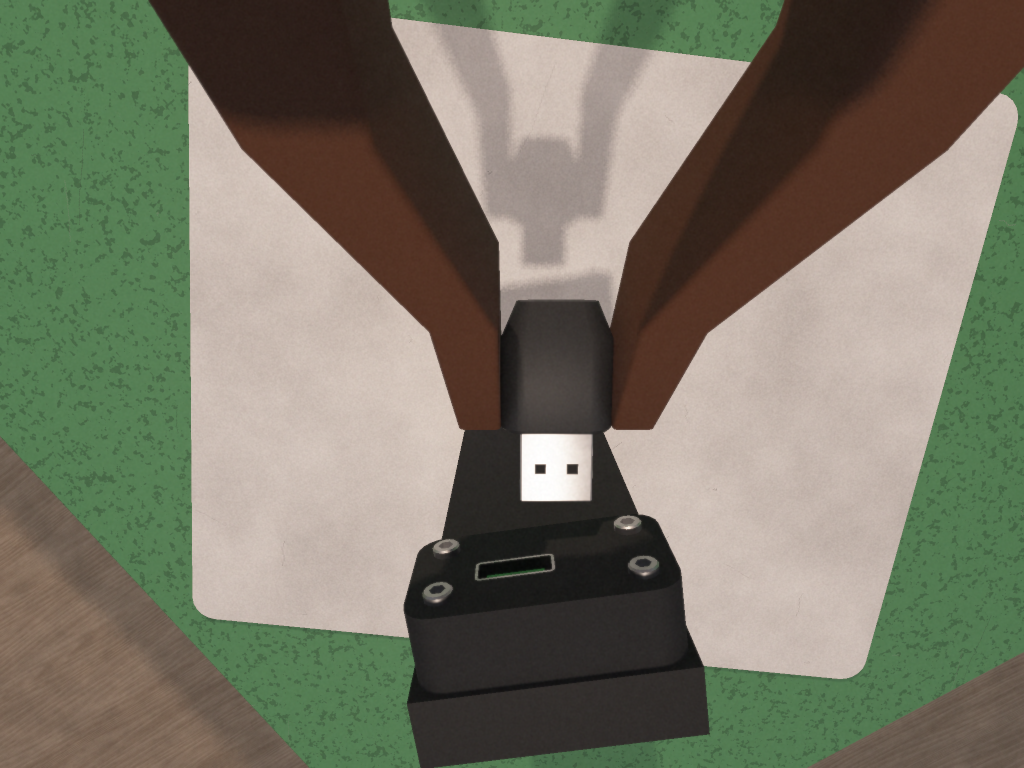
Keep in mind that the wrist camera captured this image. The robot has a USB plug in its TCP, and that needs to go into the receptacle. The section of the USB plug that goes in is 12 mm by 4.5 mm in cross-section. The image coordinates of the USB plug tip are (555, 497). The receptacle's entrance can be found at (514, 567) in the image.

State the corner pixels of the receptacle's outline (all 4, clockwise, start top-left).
(478, 564), (550, 555), (552, 569), (477, 579)
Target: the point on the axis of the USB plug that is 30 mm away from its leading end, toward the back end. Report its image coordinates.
(557, 320)
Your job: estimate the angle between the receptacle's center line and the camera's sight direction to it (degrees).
60.5°
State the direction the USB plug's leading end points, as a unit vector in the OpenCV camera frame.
[0.00, 0.98, 0.18]
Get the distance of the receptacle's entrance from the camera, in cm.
11.4 cm
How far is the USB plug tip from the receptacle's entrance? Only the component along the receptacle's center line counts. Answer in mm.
9 mm
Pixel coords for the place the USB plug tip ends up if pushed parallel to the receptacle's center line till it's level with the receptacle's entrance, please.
(561, 544)
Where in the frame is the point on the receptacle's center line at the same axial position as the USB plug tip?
(507, 518)
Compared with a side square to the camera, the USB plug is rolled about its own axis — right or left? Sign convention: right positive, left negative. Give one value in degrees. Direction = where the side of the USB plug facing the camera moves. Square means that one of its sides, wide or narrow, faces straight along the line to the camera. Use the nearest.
3.9
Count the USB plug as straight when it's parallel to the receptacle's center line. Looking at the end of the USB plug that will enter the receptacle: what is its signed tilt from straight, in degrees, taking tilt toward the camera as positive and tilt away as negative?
3.9°
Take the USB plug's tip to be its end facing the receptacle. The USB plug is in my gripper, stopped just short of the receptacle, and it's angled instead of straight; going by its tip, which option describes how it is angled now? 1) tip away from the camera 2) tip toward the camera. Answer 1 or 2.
2
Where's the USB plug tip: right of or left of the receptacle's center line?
right
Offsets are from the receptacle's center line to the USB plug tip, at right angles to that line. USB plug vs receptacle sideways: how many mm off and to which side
8 mm, right
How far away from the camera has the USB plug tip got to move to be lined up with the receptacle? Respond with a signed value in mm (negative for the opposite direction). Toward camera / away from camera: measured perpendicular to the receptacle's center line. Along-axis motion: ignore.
-5
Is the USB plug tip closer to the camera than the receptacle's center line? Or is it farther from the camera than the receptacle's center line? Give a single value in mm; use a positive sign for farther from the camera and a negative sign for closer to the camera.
5
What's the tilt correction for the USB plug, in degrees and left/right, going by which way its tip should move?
8.3° right
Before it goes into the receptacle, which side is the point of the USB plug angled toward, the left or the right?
It's angled toward the left.
